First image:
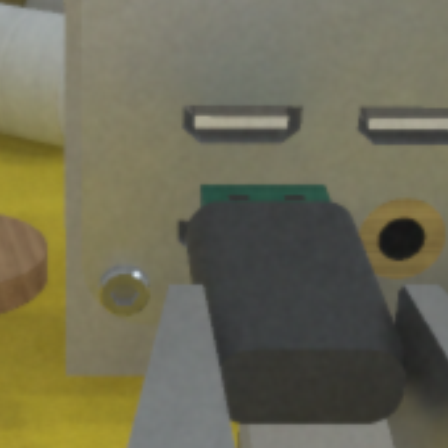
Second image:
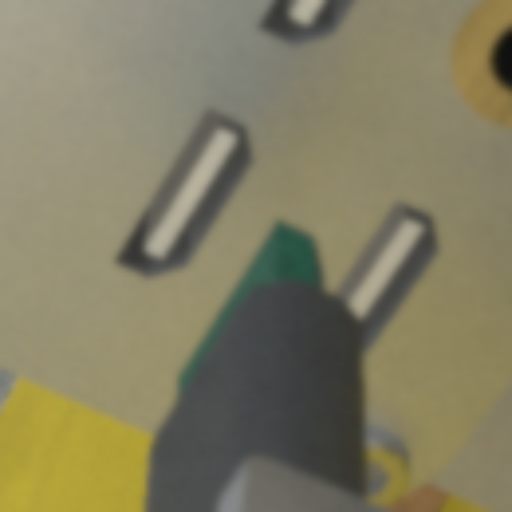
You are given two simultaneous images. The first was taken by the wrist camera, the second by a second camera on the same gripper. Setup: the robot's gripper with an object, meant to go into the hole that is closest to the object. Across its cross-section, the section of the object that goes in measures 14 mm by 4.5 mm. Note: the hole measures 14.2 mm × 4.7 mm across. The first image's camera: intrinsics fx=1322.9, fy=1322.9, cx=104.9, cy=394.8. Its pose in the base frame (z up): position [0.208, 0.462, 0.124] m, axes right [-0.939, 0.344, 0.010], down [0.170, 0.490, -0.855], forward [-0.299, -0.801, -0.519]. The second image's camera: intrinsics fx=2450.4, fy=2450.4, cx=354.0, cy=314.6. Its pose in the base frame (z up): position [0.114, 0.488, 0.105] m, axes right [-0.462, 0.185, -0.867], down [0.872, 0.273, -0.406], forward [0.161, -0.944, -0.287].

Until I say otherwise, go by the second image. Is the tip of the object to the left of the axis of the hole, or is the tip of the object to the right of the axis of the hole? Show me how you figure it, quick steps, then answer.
Leading end at [257, 311], hole at [189, 200]
Gap along the axis ≈ 12.2 mm
Pushed straight in, it lands at [260, 213]
Its miss has a component of 71.4 px to the right
Scale that way ≈ 14.49 px/mm
Offset = 71.4 / 14.49 = 4.9 mm
Final answer: right
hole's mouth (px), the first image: [241, 124]
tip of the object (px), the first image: [261, 201]
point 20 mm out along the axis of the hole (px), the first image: [258, 188]
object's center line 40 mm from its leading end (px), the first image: [307, 380]
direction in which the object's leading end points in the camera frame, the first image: [0.00, -0.52, 0.85]
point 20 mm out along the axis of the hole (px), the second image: [176, 367]
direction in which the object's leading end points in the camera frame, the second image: [-0.01, -0.56, 0.83]
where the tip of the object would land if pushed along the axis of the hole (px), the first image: [251, 162]
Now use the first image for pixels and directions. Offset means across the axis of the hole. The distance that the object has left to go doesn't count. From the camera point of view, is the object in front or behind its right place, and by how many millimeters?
Behind, 5.0 mm
